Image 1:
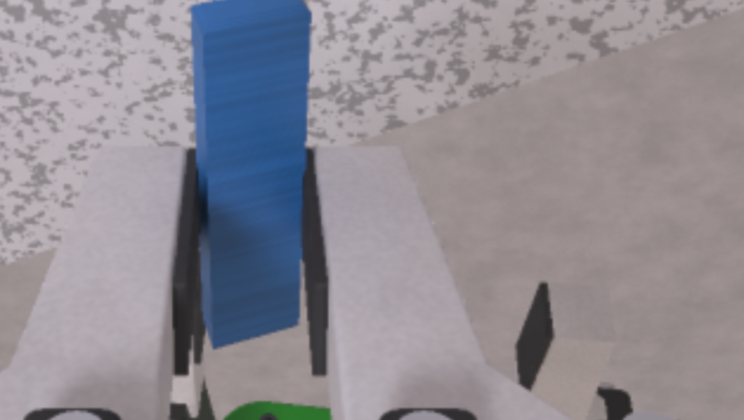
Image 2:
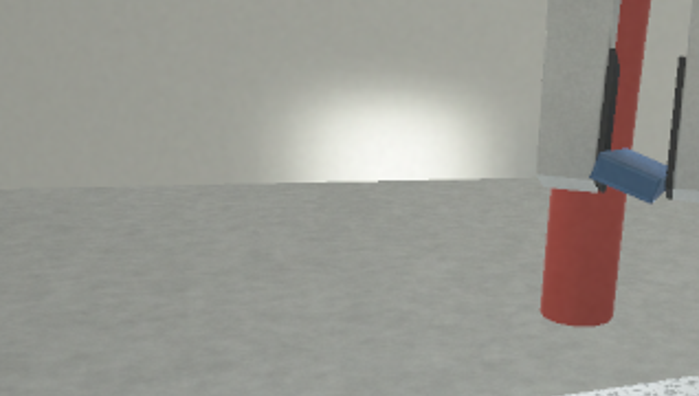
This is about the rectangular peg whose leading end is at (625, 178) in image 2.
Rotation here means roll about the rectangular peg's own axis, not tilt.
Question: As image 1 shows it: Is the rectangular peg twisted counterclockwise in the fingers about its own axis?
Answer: Yes
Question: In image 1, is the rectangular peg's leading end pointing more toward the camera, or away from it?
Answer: Away
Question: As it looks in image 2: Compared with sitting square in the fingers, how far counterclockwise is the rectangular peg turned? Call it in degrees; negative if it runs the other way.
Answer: -18
